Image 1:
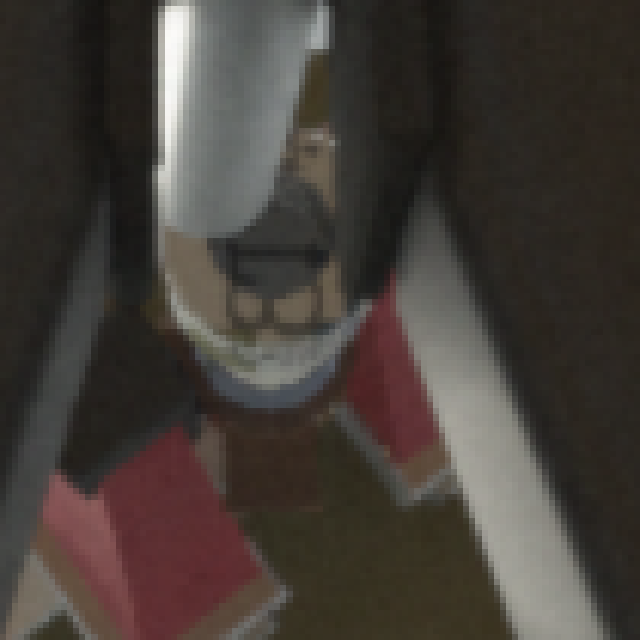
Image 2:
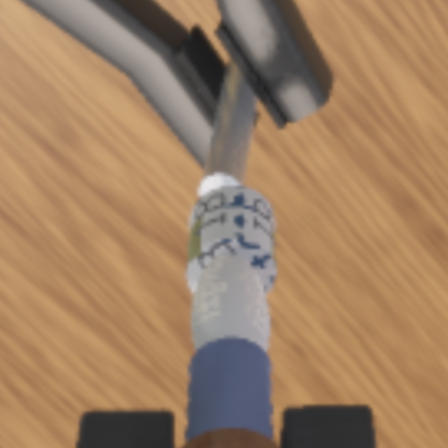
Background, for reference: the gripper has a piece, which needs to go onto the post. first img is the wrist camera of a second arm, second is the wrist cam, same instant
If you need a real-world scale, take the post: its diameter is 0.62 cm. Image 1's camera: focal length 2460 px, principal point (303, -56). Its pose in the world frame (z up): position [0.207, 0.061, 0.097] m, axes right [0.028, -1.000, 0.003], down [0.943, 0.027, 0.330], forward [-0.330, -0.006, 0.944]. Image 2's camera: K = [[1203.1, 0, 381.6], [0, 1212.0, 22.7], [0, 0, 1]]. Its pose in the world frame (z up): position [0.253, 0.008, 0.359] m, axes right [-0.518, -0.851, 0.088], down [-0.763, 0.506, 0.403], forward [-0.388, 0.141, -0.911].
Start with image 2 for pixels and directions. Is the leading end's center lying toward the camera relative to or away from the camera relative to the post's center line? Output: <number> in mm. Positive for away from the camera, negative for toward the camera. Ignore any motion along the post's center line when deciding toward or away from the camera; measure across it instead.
-2.9
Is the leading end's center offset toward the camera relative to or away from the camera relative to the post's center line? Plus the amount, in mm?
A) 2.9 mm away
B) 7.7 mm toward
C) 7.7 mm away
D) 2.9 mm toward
D
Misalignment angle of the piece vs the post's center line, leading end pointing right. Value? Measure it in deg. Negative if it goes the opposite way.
-5
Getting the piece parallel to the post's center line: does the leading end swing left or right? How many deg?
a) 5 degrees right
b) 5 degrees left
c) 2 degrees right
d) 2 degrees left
a
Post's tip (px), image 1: (207, 172)
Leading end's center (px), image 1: (271, 234)
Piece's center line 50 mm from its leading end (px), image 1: (267, 350)
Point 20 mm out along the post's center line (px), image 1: (192, 268)
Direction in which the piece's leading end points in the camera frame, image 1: [0.02, -0.28, -0.96]
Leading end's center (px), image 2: (232, 218)
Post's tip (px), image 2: (220, 192)
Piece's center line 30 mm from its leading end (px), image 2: (230, 376)
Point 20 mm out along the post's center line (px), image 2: (204, 278)
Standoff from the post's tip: 10.0 mm
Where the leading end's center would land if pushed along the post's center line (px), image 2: (239, 178)
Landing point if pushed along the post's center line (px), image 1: (285, 183)
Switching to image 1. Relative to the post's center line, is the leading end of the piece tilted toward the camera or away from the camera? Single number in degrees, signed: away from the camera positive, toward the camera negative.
-5
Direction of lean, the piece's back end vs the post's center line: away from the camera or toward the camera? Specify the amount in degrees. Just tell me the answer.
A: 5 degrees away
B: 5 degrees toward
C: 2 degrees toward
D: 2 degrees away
A
